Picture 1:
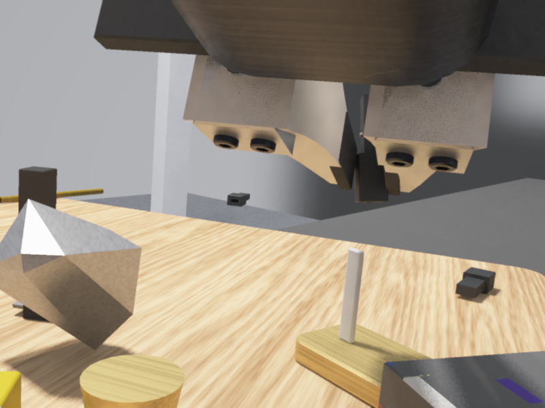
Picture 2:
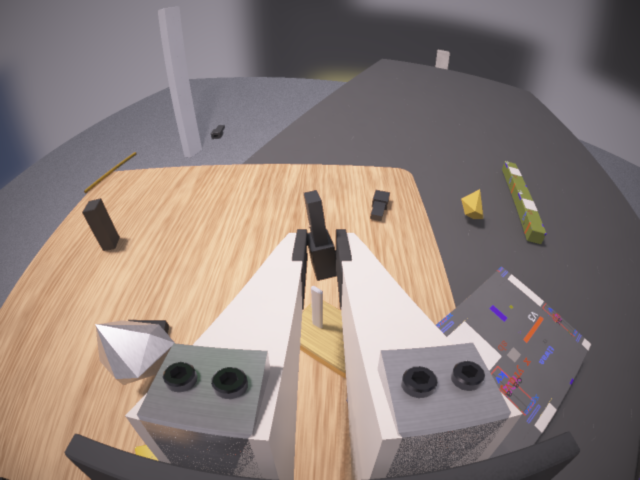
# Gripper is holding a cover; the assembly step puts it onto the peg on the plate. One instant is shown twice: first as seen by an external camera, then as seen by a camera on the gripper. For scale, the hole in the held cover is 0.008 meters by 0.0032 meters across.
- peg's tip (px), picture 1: (356, 249)
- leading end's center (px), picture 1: (371, 202)
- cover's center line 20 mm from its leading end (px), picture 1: (370, 147)
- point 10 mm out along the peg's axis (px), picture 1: (359, 223)
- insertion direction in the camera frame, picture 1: [-0.08, 0.98, 0.16]
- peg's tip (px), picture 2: (317, 289)
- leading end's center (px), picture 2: (324, 269)
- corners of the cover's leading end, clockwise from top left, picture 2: (310, 262), (331, 257), (339, 276), (317, 281)
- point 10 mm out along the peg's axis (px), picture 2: (316, 277)
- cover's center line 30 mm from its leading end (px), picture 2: (315, 214)
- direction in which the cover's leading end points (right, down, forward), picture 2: [0.14, 0.82, 0.56]
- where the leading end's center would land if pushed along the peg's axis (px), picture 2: (324, 293)
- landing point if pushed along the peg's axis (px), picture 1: (365, 252)

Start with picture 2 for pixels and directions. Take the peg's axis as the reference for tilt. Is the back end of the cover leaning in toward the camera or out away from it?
away

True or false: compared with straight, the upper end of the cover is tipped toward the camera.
False

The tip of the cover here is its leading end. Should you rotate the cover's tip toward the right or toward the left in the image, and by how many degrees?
Toward the left, 8°

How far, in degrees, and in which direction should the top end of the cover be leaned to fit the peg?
8° to the right

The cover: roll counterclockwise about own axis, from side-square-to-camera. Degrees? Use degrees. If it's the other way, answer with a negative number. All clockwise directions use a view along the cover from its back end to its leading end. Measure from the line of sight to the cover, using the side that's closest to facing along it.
7

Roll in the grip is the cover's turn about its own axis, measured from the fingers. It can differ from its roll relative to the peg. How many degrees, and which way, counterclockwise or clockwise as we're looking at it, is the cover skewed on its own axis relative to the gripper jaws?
12 degrees counterclockwise

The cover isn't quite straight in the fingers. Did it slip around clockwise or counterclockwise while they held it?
It slipped around counterclockwise, 12 degrees.

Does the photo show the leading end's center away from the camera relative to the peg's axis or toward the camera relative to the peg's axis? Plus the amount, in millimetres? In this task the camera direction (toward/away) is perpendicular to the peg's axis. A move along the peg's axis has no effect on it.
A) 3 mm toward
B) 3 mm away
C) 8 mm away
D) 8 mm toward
A

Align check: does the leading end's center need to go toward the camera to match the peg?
no

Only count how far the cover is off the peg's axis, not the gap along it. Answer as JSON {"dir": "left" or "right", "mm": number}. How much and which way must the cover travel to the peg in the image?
{"dir": "left", "mm": 4}

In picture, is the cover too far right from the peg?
Yes

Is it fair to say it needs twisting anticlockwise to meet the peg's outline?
Yes

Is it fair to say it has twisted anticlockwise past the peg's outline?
No
